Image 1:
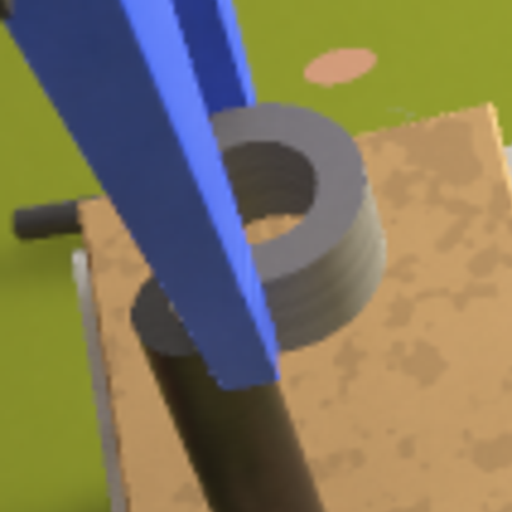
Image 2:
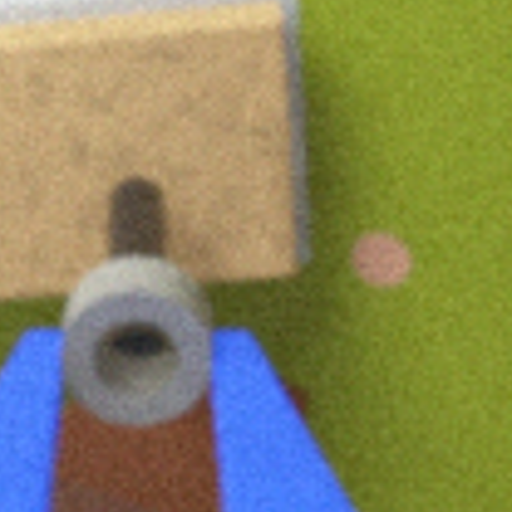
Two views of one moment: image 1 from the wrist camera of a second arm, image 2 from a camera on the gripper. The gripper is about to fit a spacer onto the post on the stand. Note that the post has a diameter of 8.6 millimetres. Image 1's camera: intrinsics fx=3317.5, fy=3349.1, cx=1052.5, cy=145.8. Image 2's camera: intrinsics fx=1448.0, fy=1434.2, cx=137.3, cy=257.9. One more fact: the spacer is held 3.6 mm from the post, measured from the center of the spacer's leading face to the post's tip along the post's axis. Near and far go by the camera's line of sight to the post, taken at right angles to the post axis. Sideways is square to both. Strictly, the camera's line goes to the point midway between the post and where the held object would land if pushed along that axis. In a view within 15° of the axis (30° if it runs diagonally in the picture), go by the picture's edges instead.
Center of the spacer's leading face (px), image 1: (276,266)
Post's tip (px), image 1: (188,307)
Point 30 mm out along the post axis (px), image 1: (91,59)
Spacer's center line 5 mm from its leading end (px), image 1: (263,225)
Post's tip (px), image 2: (136,362)
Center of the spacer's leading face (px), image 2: (139,321)
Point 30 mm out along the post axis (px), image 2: (136,508)
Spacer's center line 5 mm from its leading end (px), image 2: (137,342)
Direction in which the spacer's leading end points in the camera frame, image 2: [0.04, -0.41, 0.91]
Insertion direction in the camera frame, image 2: [0.00, -0.42, 0.91]
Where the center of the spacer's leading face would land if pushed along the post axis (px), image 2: (139,307)
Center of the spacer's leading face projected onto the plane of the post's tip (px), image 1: (285,293)
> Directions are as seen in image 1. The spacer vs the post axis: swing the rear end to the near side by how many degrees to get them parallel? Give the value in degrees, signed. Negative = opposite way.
2
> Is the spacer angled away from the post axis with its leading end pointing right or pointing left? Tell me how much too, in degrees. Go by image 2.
Right, 2°
